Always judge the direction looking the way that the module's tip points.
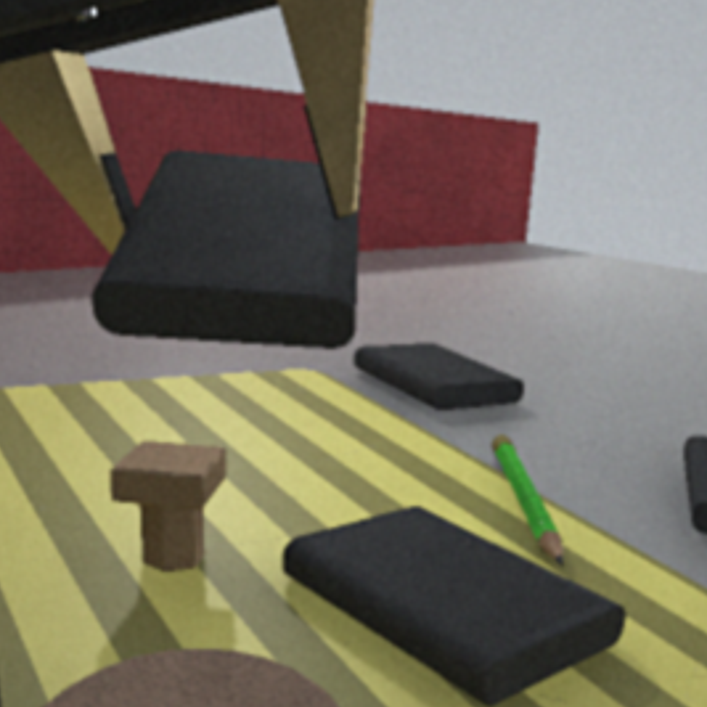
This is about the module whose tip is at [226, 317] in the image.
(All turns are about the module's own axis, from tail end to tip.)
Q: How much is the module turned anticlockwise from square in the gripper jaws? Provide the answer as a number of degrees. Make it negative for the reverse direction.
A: +18

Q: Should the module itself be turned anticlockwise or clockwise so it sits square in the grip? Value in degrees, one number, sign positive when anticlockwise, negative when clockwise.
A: -18
